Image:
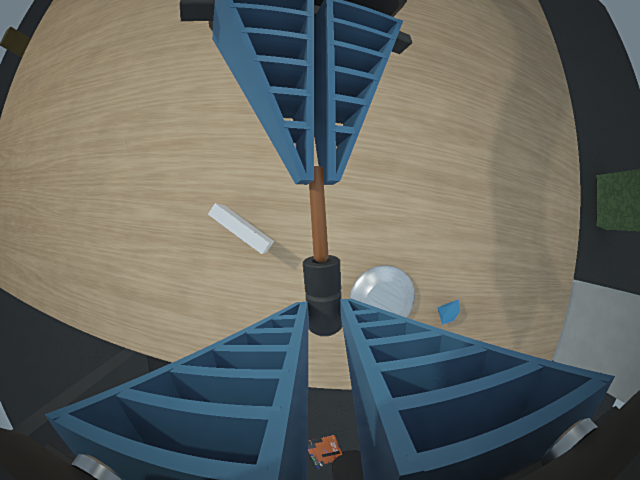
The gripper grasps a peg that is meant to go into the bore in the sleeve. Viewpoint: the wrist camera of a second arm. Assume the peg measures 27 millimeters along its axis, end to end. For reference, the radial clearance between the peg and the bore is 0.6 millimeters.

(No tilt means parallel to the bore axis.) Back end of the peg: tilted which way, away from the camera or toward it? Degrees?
Away from the camera, 14°

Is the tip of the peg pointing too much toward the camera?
Yes

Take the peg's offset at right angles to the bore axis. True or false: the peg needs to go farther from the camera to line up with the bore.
True

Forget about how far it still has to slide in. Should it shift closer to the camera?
No

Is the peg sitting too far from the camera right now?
No
